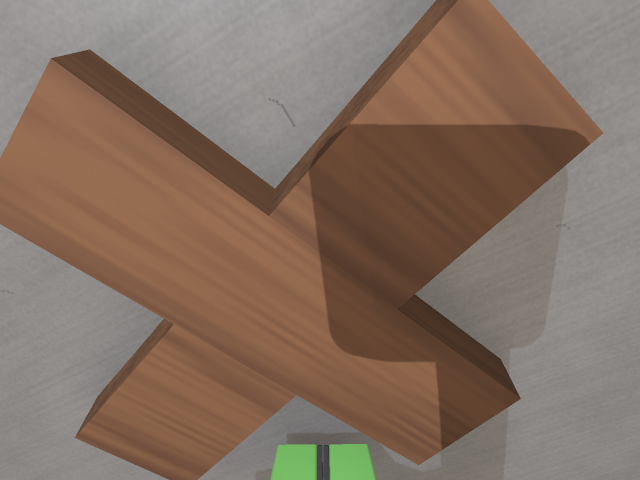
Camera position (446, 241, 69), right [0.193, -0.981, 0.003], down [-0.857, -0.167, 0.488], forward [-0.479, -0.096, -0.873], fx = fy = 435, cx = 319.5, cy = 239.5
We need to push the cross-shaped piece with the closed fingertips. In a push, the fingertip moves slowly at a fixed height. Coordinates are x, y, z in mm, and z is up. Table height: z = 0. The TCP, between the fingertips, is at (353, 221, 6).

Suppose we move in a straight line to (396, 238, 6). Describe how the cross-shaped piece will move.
It slides along with almost no turn.
